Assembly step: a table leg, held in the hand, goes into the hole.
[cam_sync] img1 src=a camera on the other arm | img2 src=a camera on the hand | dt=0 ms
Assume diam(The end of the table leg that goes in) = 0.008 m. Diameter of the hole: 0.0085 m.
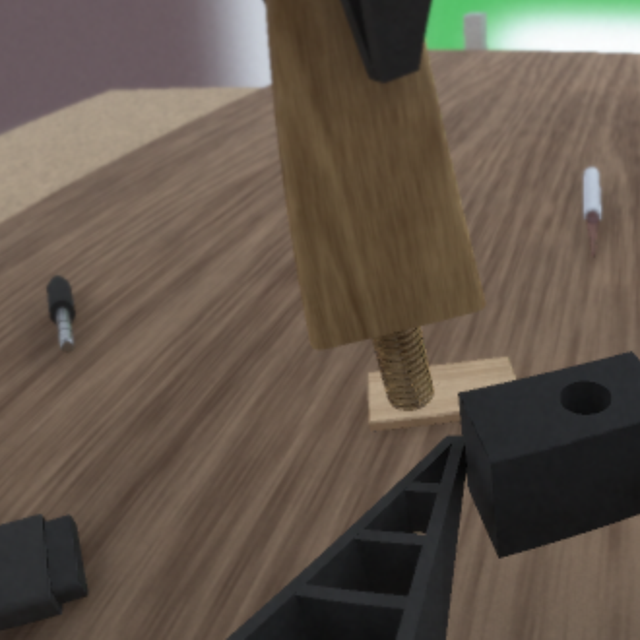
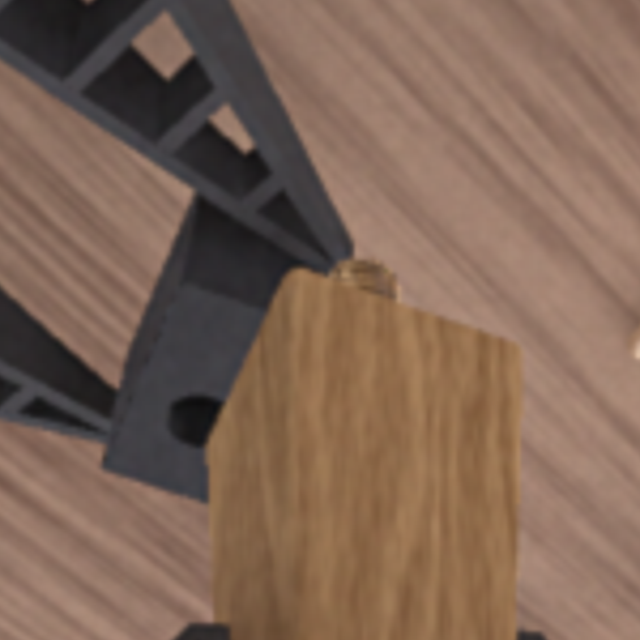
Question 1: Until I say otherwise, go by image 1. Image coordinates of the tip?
(411, 395)
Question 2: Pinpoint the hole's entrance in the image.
(585, 397)
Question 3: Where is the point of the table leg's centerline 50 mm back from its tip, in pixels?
(350, 96)
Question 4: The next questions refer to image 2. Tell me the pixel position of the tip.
(361, 286)
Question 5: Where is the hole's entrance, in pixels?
(200, 421)
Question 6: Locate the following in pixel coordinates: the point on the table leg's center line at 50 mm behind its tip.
(362, 607)
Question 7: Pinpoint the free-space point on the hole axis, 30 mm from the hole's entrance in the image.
(171, 611)
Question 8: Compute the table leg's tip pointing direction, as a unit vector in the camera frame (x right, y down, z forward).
[0.00, -0.39, 0.92]
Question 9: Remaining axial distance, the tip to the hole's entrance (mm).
0.4 mm
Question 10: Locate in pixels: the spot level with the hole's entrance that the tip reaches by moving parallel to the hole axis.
(361, 283)
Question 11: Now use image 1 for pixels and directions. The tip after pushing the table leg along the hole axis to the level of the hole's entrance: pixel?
(411, 397)
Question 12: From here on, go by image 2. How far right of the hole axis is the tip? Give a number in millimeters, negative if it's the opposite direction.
16.6
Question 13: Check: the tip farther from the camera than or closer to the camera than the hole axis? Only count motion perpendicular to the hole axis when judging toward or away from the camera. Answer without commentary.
closer
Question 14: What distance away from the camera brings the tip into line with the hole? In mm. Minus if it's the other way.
22.8
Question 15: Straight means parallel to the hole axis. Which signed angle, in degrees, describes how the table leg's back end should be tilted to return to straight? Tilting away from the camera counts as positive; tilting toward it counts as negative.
+4°
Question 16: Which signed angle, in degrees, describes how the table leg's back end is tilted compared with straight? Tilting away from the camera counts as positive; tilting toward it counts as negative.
-4°
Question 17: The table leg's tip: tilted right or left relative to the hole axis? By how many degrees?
left, 1 deg
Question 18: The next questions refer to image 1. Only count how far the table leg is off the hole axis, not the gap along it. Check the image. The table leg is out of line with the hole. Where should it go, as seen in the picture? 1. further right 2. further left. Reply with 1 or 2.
1
